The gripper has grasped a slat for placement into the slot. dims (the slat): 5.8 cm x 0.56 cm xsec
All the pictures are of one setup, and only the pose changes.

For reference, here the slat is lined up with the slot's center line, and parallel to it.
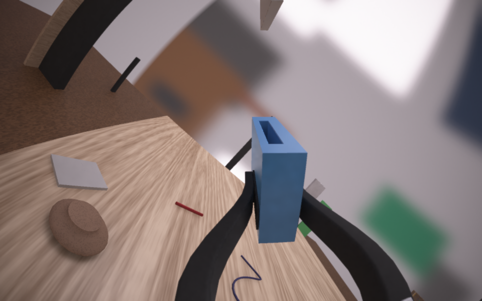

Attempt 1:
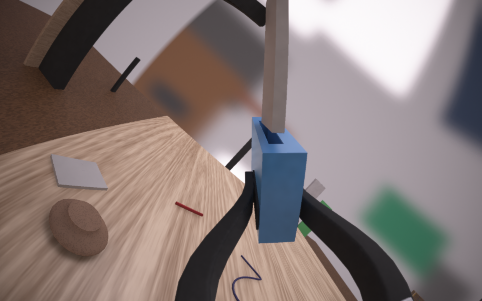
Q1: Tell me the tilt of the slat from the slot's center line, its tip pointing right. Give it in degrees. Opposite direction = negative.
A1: -1.7
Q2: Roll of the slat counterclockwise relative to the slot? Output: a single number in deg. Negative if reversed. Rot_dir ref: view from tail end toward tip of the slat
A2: -1.1
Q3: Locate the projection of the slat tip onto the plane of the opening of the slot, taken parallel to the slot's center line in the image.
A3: (269, 132)
